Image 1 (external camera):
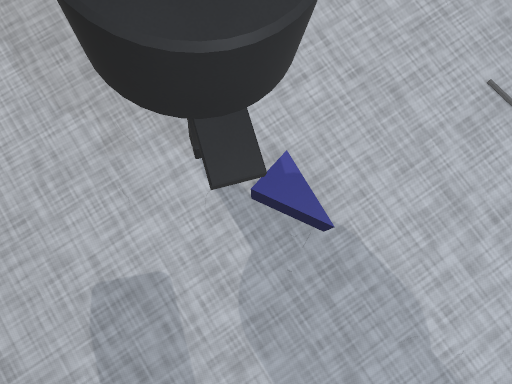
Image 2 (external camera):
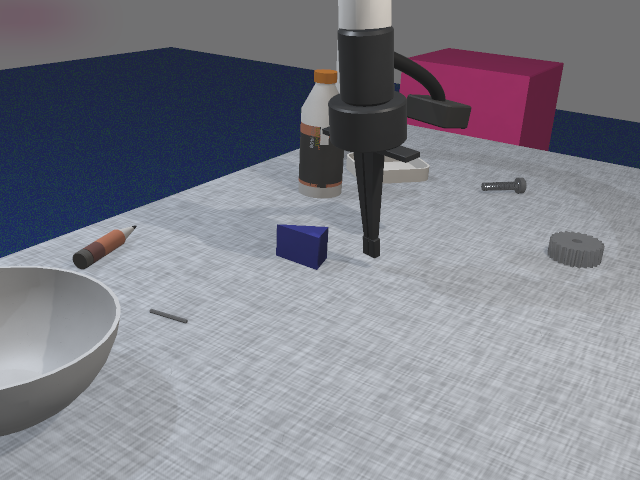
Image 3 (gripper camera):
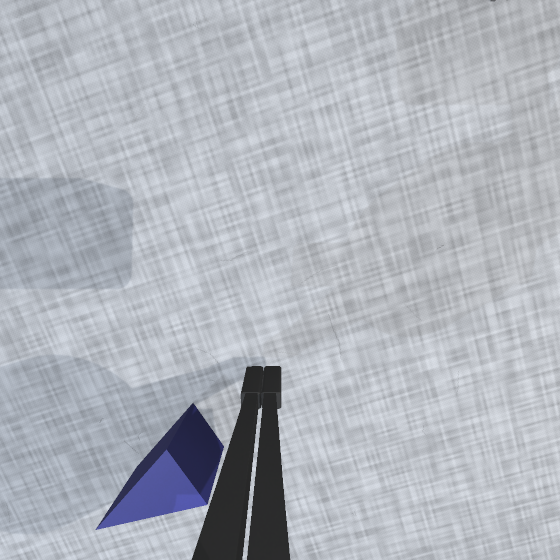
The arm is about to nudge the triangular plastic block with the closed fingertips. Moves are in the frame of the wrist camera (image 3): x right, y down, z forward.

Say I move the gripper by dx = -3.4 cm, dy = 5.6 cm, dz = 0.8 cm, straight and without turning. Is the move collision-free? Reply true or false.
false

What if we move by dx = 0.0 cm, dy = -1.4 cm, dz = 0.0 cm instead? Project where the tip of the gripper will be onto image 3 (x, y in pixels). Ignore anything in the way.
(263, 345)

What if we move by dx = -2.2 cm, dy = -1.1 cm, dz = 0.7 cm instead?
(224, 349)
